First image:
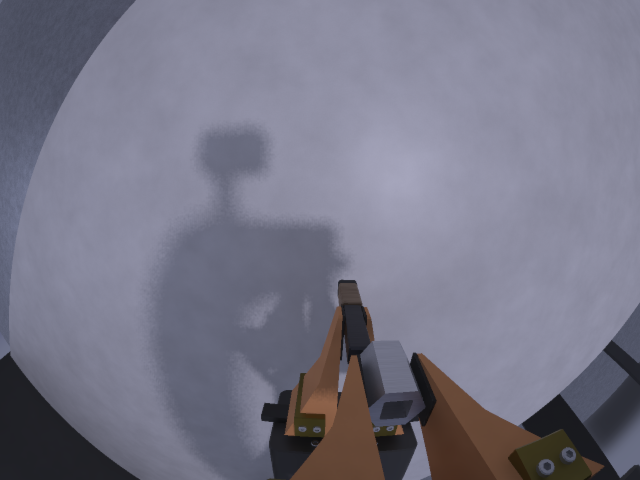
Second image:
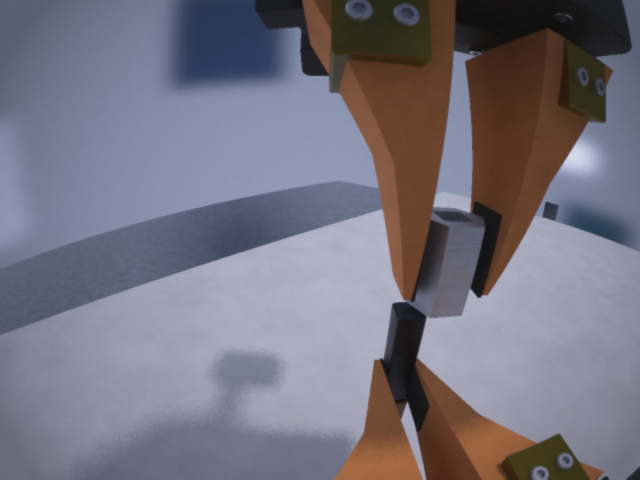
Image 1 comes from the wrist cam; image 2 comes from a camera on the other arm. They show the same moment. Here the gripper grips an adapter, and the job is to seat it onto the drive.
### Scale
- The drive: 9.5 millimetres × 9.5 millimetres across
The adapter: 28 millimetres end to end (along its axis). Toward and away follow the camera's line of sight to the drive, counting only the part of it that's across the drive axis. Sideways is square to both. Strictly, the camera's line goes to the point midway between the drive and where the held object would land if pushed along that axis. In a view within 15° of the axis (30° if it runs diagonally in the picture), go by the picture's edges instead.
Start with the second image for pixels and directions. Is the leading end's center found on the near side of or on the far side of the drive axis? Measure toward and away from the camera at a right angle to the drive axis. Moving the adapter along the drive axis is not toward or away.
far side
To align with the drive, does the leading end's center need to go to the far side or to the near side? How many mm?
4.4 mm to the near side
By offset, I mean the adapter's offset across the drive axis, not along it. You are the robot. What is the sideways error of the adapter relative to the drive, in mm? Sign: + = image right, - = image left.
+8.0 mm
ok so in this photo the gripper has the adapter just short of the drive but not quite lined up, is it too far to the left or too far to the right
too far to the right
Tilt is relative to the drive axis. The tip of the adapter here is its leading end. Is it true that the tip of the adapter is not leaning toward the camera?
Yes
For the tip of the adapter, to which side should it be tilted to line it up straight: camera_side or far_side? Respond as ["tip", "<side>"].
["tip", "camera_side"]
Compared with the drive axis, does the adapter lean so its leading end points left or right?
left
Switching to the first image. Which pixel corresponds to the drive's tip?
[359, 357]
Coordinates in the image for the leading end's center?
[382, 357]
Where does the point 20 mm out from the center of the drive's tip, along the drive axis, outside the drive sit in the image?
[365, 389]
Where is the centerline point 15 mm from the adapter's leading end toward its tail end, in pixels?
[389, 383]
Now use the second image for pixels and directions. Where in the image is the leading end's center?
[435, 300]
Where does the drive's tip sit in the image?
[409, 307]
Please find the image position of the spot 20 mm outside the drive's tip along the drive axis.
[418, 247]
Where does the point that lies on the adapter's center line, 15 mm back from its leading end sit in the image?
[445, 258]
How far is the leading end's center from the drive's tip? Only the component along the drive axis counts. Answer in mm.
1.9 mm
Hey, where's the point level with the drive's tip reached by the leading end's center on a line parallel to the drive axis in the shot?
[434, 305]
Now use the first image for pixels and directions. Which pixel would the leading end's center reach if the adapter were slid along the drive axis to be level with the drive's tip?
[381, 355]
